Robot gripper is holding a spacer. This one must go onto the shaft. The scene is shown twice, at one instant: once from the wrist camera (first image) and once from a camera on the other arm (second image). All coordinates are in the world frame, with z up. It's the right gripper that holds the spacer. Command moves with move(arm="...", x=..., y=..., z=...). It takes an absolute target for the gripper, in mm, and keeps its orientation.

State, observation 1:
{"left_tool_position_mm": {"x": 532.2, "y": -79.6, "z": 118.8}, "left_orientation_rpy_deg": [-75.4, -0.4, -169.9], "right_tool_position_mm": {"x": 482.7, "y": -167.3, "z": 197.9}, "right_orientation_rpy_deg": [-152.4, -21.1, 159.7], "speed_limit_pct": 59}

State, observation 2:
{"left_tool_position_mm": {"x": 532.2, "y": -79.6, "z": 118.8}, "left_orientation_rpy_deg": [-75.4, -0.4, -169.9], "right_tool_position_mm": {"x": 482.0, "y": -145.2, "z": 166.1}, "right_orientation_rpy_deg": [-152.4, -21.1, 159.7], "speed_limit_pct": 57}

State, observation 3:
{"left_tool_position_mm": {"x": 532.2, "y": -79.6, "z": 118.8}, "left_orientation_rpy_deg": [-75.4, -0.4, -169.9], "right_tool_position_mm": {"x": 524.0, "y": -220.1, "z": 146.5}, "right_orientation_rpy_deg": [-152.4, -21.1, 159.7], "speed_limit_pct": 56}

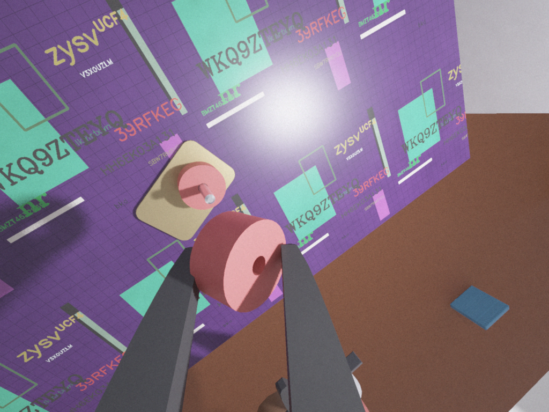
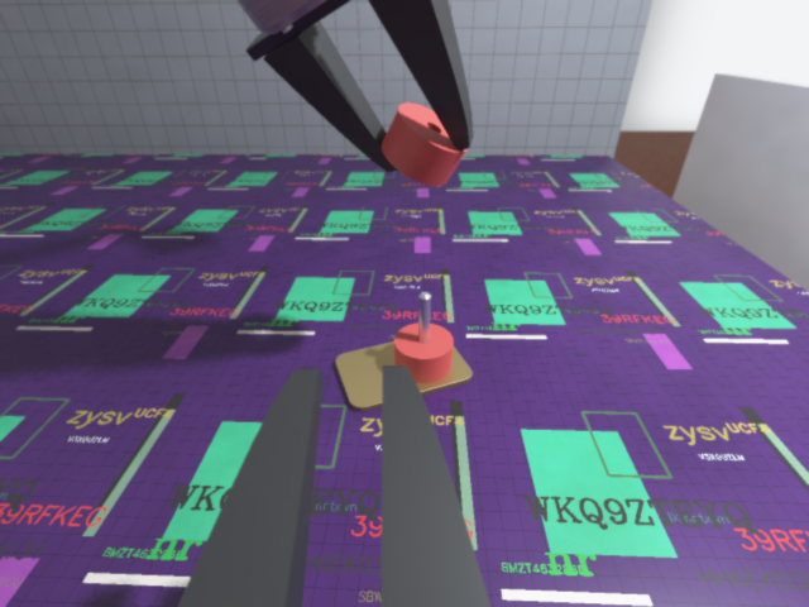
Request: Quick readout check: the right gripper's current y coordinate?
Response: -220.1
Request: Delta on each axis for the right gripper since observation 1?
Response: {"x": 41.3, "y": -52.8, "z": -51.4}
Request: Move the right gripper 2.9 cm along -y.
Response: move(arm="right", x=524.0, y=-249.1, z=146.5)
